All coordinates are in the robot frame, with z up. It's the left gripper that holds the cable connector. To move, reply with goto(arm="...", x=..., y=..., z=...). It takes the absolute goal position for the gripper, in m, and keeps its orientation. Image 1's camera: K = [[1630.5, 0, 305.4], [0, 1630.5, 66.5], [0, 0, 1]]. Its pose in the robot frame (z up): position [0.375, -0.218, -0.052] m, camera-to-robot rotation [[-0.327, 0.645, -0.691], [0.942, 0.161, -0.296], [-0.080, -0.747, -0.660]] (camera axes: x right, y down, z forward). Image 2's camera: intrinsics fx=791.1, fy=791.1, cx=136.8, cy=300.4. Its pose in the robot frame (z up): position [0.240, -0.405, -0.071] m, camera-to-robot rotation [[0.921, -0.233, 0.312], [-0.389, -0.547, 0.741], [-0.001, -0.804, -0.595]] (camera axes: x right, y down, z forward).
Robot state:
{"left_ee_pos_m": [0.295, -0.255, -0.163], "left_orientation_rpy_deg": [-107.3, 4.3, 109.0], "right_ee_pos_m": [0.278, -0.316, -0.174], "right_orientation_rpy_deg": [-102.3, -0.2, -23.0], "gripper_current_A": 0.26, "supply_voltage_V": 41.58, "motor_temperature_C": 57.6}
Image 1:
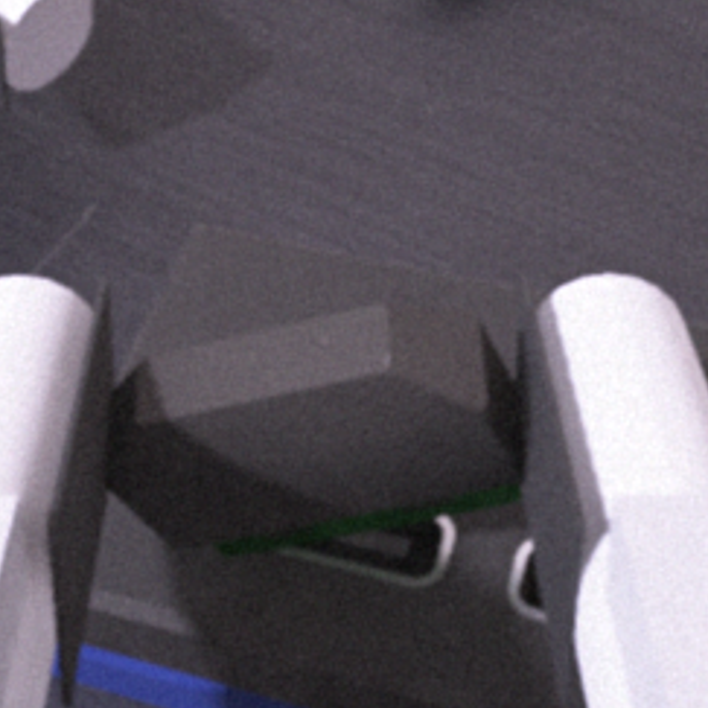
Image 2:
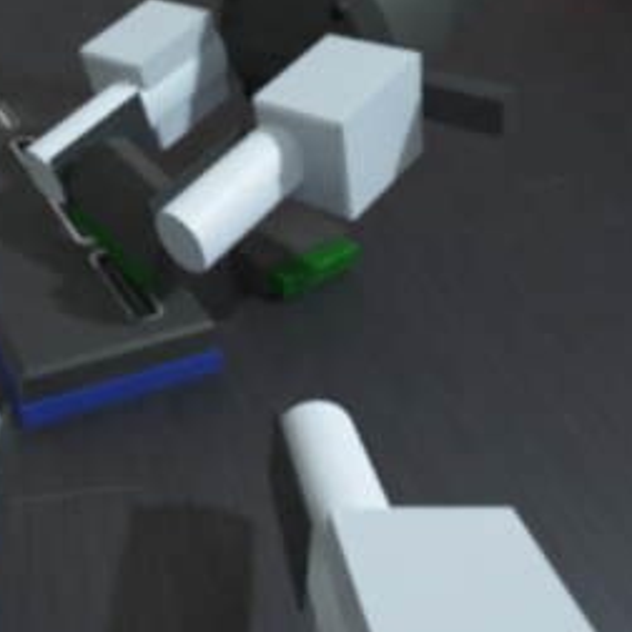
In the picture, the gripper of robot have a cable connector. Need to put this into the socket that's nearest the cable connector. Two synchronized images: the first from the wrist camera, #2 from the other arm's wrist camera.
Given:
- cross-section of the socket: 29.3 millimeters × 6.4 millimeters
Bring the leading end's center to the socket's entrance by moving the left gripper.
goto(arm="left", x=0.295, y=-0.263, z=-0.168)
